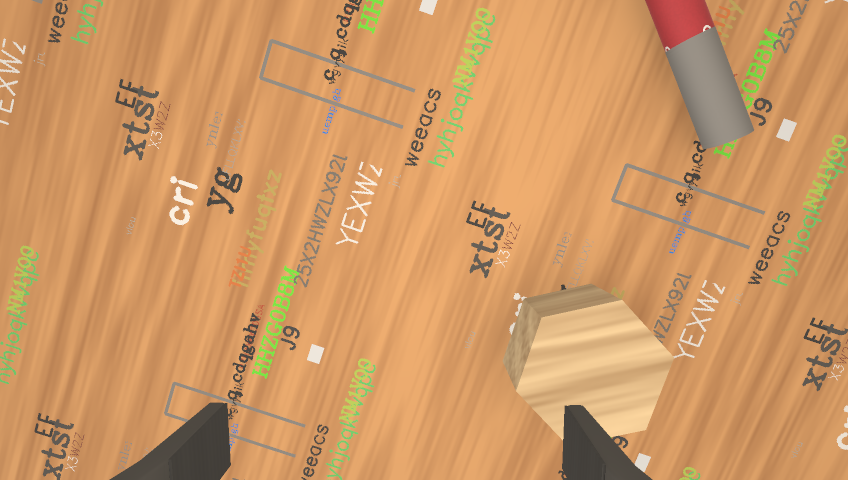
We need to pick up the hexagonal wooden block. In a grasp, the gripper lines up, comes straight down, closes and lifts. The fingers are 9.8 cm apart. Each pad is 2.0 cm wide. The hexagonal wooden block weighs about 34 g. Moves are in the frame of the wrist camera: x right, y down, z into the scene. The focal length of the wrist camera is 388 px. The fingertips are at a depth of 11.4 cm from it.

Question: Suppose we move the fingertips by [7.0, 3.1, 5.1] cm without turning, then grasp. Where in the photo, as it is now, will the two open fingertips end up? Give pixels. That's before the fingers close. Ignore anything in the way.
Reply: [453, 446] and [685, 448]

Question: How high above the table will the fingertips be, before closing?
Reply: 0.6 cm

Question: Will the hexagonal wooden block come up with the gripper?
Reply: No.
